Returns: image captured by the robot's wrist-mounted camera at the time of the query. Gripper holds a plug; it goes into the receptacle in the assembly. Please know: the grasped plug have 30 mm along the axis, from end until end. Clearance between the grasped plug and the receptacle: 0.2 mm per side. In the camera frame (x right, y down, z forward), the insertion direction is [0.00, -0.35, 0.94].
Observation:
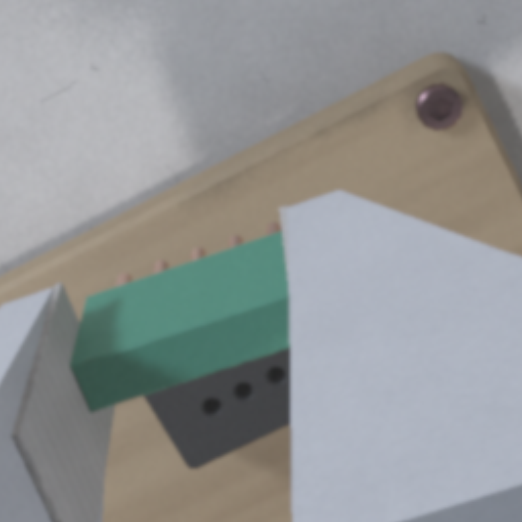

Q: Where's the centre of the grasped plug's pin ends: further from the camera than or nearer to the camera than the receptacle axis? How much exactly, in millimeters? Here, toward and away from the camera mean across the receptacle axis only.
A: nearer, 21.1 mm
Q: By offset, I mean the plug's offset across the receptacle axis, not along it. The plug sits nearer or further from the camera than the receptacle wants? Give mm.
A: Nearer, 21.1 mm.
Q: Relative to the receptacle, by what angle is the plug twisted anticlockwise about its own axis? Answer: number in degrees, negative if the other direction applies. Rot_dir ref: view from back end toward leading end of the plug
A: -8
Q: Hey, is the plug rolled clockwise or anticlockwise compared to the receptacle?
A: clockwise
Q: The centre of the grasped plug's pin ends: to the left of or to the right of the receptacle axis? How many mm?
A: left, 10.1 mm
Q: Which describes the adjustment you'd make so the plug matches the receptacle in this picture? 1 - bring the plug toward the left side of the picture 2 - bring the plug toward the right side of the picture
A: 2
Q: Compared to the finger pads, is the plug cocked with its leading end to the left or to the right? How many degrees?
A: 0 degrees
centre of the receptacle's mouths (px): (276, 375)
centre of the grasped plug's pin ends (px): (198, 254)
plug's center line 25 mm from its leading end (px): (194, 334)
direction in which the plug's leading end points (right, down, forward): [0.00, -0.35, 0.94]
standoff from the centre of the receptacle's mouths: 7.7 mm
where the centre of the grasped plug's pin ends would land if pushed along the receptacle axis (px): (199, 234)
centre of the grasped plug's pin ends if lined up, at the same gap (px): (278, 401)
